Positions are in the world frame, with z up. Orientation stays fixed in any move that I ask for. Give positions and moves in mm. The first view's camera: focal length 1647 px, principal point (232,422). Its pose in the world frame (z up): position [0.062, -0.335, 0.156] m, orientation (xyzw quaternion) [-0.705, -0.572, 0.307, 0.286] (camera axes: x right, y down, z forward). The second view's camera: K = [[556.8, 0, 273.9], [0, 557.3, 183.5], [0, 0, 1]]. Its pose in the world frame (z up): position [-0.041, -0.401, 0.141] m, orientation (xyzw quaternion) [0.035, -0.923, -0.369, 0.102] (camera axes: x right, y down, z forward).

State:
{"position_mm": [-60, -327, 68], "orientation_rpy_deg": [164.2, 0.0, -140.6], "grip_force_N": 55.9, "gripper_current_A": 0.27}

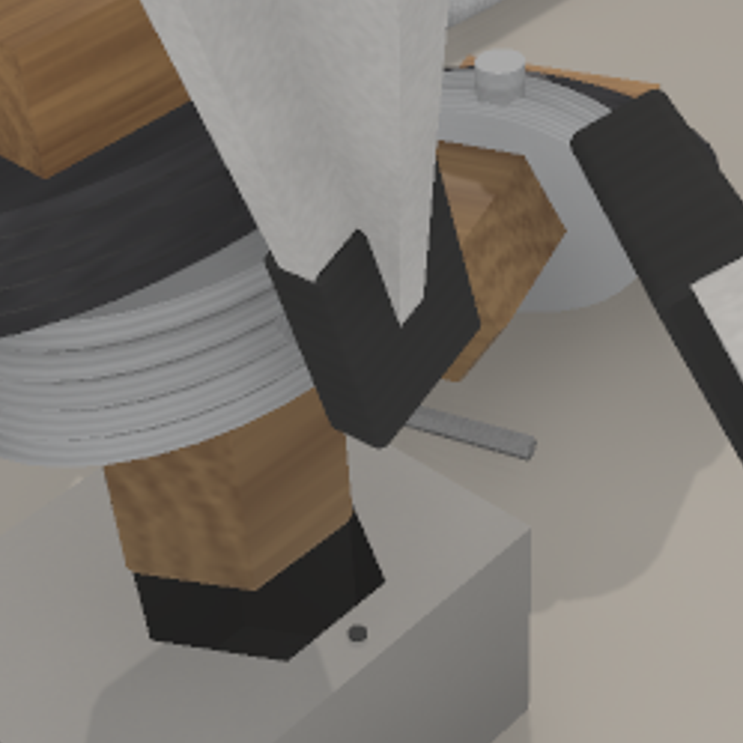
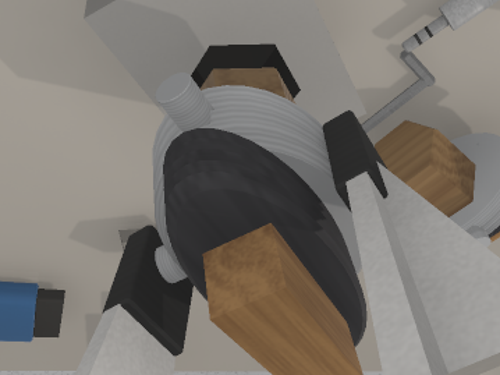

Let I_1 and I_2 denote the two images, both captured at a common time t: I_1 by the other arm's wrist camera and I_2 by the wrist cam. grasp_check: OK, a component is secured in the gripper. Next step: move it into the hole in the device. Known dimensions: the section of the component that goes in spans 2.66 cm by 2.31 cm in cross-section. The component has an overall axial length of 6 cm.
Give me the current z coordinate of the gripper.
68 mm
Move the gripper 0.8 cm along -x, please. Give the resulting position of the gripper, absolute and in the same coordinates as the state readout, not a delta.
[-68, -327, 68]
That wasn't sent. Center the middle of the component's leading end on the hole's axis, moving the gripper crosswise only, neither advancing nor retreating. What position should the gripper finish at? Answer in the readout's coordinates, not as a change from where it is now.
[-61, -325, 68]
